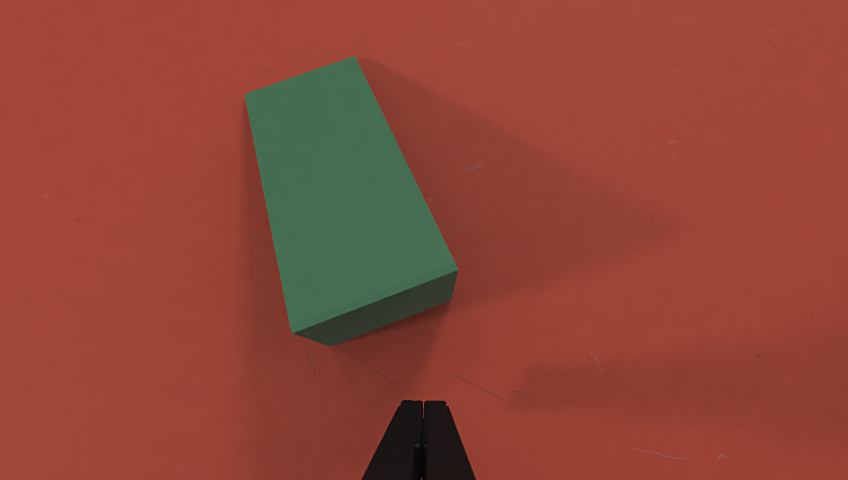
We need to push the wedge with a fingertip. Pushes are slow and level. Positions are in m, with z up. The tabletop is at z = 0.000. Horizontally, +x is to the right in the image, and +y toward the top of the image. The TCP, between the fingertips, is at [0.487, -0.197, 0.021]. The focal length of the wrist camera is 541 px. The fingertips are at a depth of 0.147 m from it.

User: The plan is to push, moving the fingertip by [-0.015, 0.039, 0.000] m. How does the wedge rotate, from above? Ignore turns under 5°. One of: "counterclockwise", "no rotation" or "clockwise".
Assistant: no rotation

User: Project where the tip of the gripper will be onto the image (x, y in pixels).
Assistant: [371, 280]

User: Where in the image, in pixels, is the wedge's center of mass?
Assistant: [350, 215]

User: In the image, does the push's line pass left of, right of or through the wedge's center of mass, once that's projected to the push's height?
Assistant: Through it

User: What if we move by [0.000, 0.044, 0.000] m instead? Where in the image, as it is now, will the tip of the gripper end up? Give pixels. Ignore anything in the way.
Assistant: [423, 262]

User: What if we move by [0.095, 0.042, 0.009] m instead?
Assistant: [768, 262]

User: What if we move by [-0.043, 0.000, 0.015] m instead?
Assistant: [248, 426]
